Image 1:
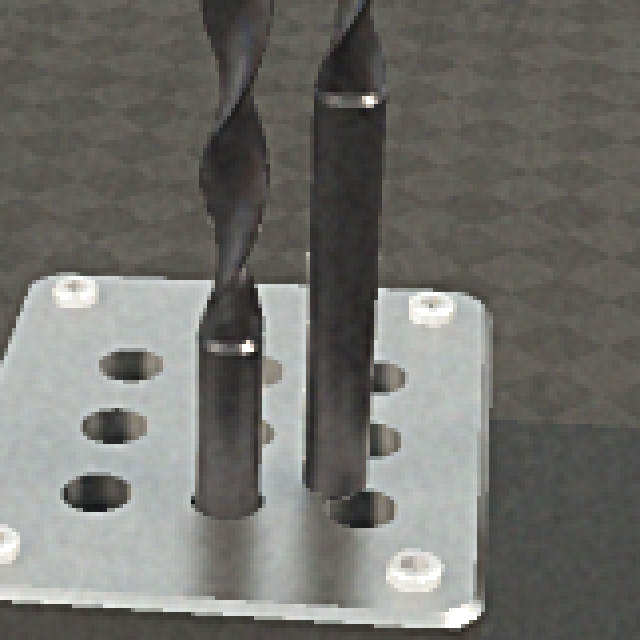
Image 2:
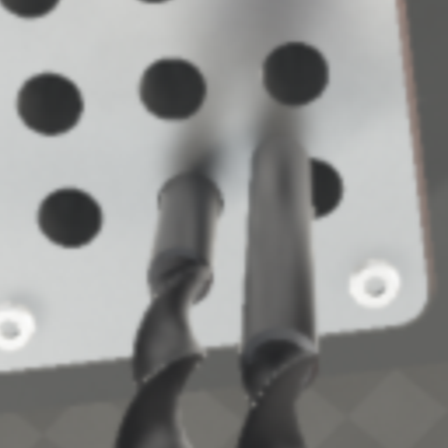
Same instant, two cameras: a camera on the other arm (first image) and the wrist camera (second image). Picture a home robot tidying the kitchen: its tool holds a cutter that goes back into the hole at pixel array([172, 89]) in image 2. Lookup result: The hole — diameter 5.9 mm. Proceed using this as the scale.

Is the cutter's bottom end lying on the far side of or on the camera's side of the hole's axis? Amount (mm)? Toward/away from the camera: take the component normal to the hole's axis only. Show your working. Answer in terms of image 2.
Image 2: leading end at (280, 161), hole at (172, 89)
Image 1: leading end at (334, 484), hole at (240, 433)
Let g be the gap along the axis, d the offset away from image 2's camera, and s the offset to the right in image 2
s ≈ 9.9 mm
In image 2 it looks 4.3 mm out along the axis: 0.33 g + 0.94 d - 0.11 s = 4.3
In image 1 it looks -4.1 mm out along the axis: 0.86 g - 0.48 d - 0.15 s = -4.1
Solving: g = 0.1 mm, d = 5.7 mm
Final answer: far side, 5.7 mm
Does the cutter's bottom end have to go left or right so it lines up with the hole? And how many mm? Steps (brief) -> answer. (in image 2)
Leading end at (280, 161), hole at (172, 89)
Gap along the axis ≈ 0.2 mm
Pushed straight in, it lands at (280, 160)
Its miss has a component of 114.2 px right
Scale that way ≈ 11.5 px/mm
Offset = 114.2 / 11.5 = 9.9 mm
Final answer: left, 9.9 mm
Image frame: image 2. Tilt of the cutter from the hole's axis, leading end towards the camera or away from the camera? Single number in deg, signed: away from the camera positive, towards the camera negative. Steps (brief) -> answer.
If it were straight, the cutter would be seen about 22° from end-on
It's seen about 23° from end-on
Its back end leans 23 - 22 = 1° away from the camera, so its leading end points towards the camera
Final answer: -1
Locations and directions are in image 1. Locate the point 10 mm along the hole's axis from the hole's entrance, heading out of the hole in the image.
(242, 325)
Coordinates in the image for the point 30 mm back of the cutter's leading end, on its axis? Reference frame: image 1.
(348, 135)
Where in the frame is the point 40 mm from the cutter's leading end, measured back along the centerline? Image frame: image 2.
(278, 420)
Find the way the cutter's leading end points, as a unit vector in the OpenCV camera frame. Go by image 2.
[0.01, -0.29, 0.96]
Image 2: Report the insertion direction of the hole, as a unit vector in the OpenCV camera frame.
[0.00, -0.26, 0.97]
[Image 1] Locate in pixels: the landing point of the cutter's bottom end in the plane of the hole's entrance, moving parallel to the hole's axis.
(334, 487)
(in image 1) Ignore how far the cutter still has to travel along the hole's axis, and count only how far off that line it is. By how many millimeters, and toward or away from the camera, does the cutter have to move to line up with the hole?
8.3 mm away from the camera.
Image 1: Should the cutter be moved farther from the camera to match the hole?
Yes
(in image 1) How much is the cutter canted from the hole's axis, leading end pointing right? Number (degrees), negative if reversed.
1
